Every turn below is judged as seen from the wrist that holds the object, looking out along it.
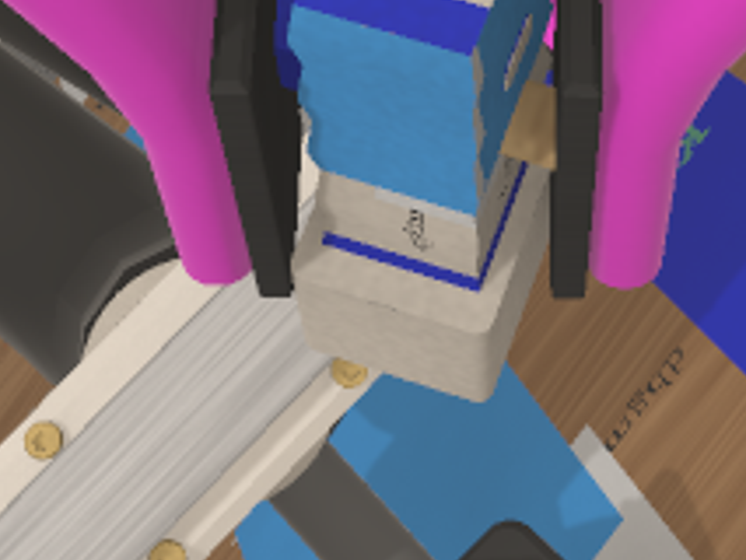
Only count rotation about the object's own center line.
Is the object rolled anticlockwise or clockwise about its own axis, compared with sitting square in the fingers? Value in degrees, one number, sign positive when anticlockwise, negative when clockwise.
-18
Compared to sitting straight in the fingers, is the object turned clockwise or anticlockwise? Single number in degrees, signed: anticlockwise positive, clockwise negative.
-18
